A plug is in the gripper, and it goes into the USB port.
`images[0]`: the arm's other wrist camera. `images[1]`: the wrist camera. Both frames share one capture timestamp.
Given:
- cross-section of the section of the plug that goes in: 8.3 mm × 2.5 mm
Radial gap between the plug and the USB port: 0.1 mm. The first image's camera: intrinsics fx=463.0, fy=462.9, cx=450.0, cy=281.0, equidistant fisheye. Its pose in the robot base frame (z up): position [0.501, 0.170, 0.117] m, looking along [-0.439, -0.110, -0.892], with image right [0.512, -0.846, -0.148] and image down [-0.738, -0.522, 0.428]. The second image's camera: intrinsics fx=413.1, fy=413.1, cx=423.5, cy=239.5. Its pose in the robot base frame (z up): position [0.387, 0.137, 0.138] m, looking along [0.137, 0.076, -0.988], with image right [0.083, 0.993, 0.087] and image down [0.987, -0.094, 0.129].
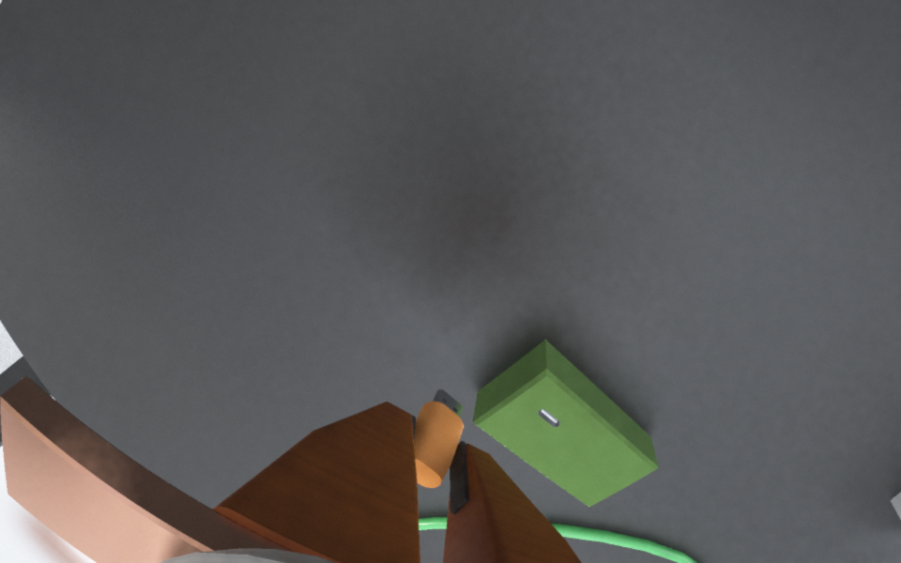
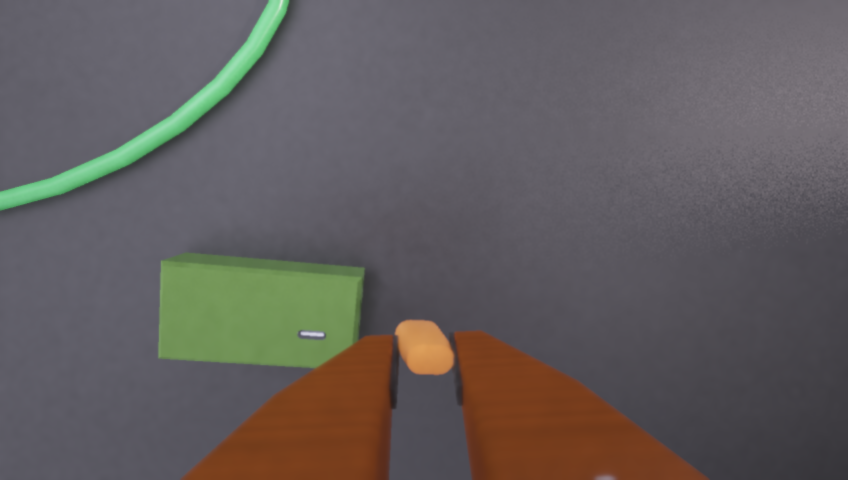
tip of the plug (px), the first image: (450, 399)
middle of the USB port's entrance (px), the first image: (549, 418)
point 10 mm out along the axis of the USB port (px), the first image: (550, 442)
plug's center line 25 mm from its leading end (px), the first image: (421, 469)
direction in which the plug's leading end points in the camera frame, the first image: [0.25, -0.42, 0.88]
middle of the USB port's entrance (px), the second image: (311, 335)
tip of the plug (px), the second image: (413, 326)
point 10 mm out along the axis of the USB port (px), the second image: (305, 348)
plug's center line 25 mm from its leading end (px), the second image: (429, 357)
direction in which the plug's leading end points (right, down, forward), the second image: [-0.17, -0.07, 0.98]
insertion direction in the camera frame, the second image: [-0.09, -0.13, 0.99]
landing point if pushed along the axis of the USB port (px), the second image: (411, 314)
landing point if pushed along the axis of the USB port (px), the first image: (455, 375)

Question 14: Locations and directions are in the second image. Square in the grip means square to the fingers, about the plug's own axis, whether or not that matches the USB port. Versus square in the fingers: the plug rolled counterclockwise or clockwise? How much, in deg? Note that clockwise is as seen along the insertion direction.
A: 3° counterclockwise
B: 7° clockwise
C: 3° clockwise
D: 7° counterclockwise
B

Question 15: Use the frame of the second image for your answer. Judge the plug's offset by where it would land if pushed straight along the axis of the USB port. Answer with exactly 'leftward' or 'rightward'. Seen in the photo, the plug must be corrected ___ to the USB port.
leftward

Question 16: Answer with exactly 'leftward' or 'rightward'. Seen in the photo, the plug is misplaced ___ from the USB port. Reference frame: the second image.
rightward

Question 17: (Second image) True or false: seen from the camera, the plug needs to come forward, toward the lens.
False

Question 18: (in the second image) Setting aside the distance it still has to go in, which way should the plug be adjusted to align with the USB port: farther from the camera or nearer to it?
Farther

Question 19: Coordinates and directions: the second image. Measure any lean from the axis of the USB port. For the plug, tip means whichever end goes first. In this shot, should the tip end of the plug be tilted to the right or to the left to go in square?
It should be tilted to the right.

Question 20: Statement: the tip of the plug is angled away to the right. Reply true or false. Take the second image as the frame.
false

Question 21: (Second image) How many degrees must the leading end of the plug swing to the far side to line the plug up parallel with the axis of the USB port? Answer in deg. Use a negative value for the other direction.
-4

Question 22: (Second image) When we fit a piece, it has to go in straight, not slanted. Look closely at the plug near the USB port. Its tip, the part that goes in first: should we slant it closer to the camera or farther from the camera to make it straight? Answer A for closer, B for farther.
A

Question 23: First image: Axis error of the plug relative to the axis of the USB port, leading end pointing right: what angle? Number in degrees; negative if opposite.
6

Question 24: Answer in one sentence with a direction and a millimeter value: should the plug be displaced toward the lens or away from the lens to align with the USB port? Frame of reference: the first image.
It should be displaced 13 mm away from the lens.

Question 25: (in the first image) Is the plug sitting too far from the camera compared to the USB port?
No
